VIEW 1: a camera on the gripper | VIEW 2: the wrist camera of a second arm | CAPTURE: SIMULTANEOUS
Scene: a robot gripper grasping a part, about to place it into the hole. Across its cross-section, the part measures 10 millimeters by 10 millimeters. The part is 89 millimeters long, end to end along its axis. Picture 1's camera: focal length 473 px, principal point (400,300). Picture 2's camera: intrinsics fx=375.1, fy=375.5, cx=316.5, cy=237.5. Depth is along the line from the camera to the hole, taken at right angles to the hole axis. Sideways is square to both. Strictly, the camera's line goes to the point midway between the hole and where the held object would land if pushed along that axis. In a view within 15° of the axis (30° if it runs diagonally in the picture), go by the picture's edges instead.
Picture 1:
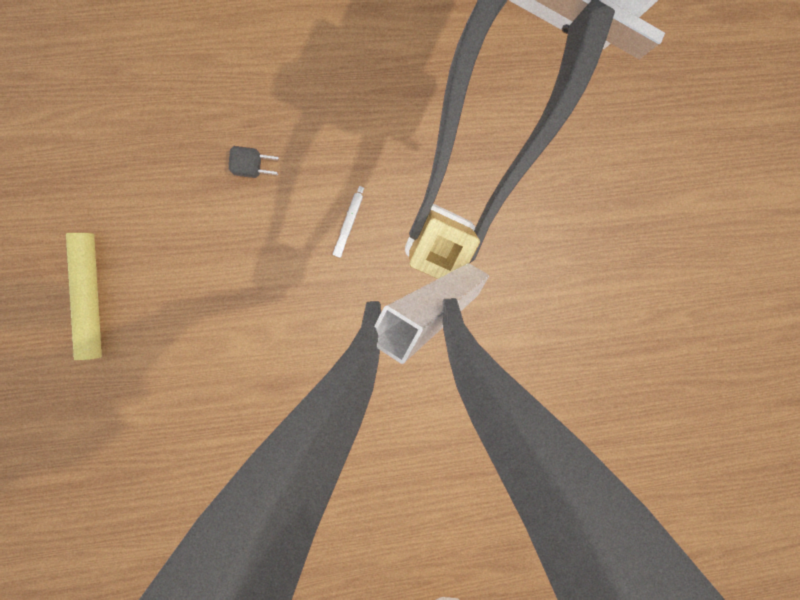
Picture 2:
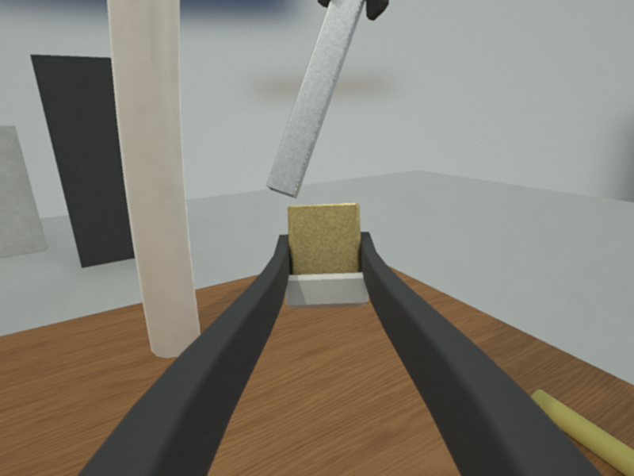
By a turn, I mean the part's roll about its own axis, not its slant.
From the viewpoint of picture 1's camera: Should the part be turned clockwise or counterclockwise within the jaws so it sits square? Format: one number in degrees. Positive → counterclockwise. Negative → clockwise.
+30.2
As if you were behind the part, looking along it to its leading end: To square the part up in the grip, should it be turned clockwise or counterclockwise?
counterclockwise
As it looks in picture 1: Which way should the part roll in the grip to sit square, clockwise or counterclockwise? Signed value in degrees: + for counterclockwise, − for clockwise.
+30.2
